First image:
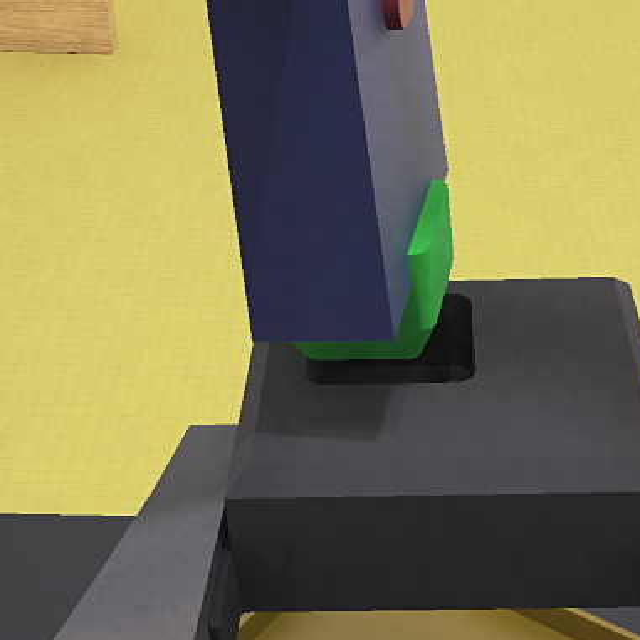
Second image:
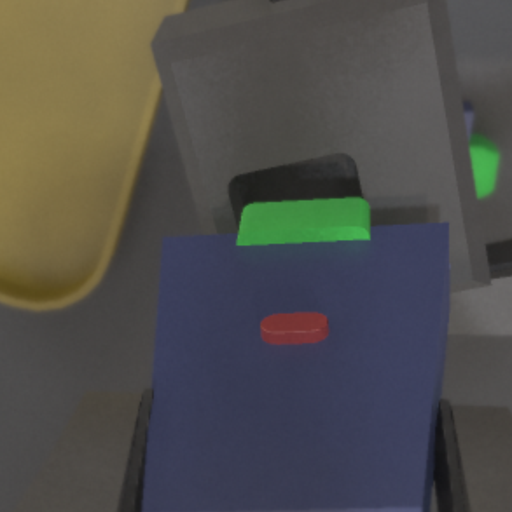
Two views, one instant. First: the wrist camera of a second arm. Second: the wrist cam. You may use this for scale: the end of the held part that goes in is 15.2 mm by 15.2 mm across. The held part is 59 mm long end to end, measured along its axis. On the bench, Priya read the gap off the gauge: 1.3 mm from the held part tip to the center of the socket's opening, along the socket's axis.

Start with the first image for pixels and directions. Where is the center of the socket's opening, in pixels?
(391, 336)

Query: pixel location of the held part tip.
(371, 329)

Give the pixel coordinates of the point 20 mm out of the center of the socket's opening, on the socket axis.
(383, 142)

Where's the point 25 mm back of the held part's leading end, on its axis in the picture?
(336, 73)

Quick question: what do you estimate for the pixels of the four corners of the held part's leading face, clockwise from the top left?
(328, 302), (435, 300), (418, 359), (304, 360)

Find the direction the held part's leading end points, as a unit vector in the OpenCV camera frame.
[0.11, 0.79, 0.60]

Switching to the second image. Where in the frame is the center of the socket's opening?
(302, 224)

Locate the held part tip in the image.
(310, 241)

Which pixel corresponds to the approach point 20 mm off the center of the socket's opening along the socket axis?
(296, 292)

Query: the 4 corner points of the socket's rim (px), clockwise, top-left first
(224, 177), (353, 149), (378, 270), (255, 294)

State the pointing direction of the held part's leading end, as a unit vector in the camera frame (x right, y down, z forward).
[0.09, -0.60, 0.80]

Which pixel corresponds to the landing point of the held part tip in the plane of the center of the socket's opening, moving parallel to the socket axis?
(310, 237)

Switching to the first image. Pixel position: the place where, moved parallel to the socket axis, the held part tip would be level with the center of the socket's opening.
(372, 340)

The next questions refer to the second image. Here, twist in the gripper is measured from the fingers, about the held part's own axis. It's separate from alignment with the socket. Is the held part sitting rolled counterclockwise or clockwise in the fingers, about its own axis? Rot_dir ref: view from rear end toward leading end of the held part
counterclockwise

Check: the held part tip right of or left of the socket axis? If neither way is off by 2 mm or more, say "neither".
neither

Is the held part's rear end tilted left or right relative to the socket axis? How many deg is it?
0 degrees

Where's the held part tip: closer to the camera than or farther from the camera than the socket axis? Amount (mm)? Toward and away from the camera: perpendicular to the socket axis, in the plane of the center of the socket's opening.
farther, 1.6 mm

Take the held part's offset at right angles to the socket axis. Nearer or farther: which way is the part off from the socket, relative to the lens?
Farther

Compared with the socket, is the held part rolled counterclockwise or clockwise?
clockwise

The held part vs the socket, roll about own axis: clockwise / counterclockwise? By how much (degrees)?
clockwise, 9 degrees

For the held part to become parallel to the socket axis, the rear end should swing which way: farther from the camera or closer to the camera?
closer

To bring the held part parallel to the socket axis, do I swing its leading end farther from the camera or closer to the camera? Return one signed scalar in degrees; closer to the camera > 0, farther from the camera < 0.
-5
